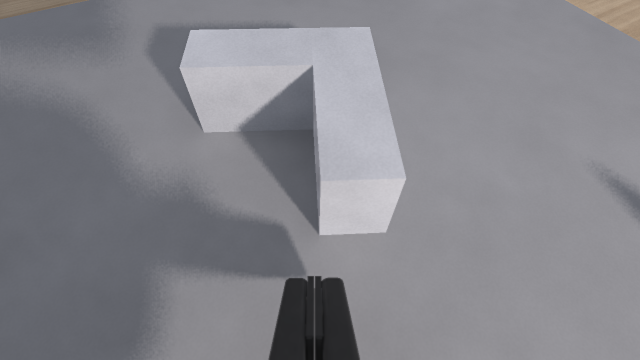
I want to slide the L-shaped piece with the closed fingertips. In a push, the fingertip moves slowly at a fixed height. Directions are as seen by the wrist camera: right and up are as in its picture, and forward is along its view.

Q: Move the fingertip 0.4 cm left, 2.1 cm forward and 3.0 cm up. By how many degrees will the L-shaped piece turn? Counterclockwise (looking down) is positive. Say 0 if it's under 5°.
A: 0

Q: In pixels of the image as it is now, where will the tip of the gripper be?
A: (305, 186)
